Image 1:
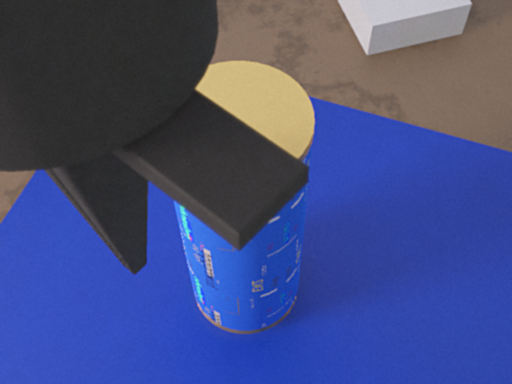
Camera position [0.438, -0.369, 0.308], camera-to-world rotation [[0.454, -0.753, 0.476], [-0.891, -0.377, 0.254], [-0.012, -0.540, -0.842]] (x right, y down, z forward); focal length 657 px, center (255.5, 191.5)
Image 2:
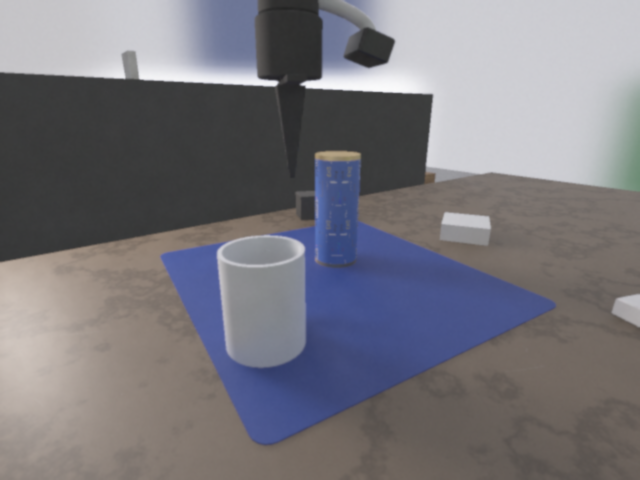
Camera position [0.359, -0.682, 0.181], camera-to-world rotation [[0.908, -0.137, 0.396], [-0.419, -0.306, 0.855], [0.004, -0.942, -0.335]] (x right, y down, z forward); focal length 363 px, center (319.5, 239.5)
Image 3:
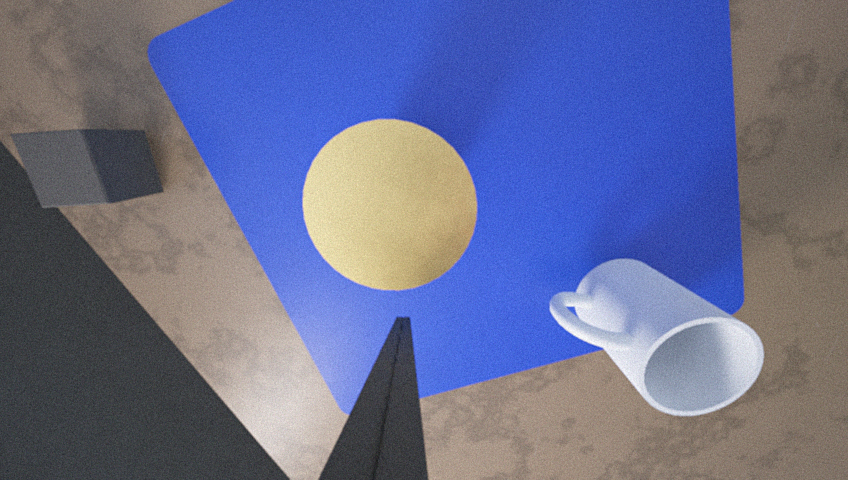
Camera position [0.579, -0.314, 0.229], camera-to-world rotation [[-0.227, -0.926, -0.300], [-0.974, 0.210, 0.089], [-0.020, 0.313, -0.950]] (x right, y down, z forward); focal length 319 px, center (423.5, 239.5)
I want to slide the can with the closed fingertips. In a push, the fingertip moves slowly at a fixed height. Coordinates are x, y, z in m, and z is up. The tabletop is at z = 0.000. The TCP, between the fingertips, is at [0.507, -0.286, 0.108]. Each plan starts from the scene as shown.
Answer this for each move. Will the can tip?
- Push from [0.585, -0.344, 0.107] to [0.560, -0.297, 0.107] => Yes
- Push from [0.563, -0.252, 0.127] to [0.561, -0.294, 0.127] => Yes
